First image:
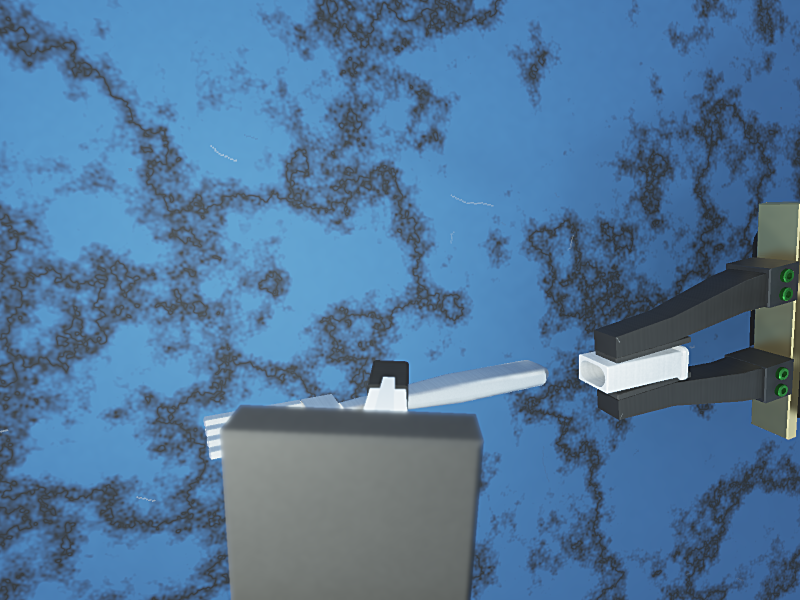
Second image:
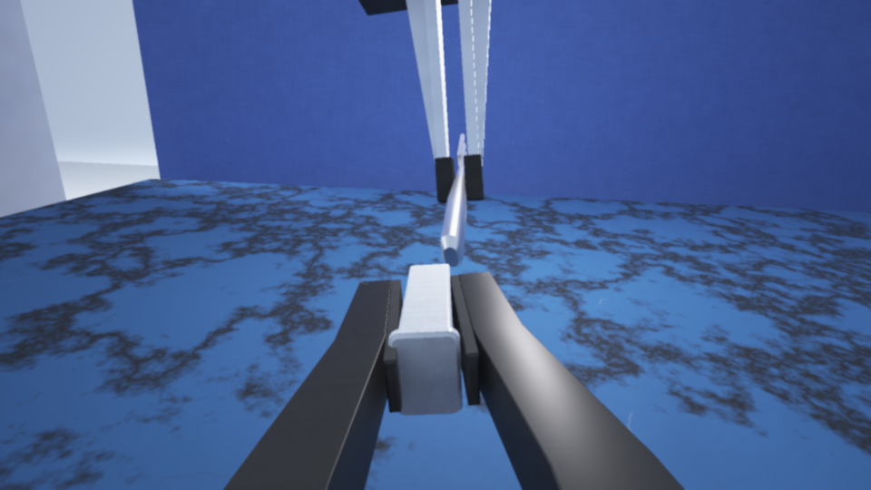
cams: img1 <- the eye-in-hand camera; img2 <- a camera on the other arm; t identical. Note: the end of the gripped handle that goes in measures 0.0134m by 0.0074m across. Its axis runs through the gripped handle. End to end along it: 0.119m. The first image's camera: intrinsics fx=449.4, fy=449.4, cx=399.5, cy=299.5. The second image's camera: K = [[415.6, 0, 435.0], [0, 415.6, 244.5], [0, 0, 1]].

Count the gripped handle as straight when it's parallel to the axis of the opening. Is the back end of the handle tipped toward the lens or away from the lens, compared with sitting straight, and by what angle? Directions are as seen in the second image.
Toward the lens, 11°
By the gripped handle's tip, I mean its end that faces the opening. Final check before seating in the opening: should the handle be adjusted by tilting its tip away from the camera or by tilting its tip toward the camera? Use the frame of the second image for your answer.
It should be adjusted by tilting its tip 11° toward the camera.
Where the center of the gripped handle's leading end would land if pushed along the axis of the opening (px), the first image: x=593, y=359
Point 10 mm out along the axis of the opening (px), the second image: x=432, y=277
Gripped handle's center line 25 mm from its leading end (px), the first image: x=489, y=381
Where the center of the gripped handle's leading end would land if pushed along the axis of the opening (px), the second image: x=452, y=288
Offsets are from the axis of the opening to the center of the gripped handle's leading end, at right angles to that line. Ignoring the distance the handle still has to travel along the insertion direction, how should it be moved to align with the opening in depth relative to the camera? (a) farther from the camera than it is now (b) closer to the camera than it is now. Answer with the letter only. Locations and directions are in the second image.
a
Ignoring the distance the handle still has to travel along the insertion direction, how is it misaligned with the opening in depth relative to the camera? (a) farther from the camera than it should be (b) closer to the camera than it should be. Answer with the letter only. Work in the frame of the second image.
b
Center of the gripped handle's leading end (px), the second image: x=450, y=257
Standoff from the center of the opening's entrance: 24.3 mm
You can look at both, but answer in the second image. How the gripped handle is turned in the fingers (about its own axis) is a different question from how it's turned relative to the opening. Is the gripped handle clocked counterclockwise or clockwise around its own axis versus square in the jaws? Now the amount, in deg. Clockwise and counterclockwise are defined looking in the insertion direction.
3 degrees clockwise
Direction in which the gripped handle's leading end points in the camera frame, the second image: [-0.10, 0.51, -0.86]
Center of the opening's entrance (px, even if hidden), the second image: x=431, y=291
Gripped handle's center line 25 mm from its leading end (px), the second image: x=455, y=223
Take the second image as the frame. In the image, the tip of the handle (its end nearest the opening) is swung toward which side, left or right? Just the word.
left
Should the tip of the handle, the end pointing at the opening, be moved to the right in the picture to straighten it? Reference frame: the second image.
Yes
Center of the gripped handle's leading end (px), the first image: x=541, y=370
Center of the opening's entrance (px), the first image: x=592, y=373
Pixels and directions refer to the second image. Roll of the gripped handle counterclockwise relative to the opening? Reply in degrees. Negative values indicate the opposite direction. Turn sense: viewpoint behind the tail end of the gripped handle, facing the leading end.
-6
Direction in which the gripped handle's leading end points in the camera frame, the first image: [0.89, -0.08, 0.45]
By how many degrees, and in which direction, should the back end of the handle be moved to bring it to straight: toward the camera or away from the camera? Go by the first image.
12°, away from the camera
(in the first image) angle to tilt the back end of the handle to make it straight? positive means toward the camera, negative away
-12°
